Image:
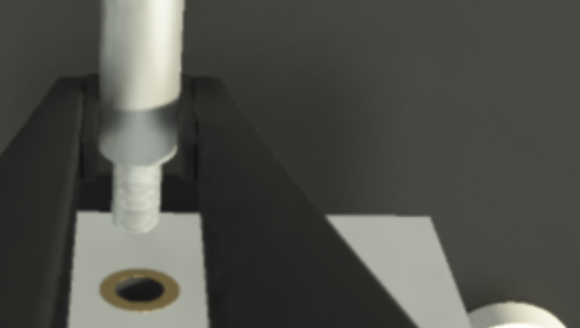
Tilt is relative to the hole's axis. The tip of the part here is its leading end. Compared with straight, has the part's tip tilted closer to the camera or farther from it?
Farther from the camera.

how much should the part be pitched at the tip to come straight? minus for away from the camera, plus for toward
+6°

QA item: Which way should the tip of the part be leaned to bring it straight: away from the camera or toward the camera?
The tip should be leaned 6° toward the camera.

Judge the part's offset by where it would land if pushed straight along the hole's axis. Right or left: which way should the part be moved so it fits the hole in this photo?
right
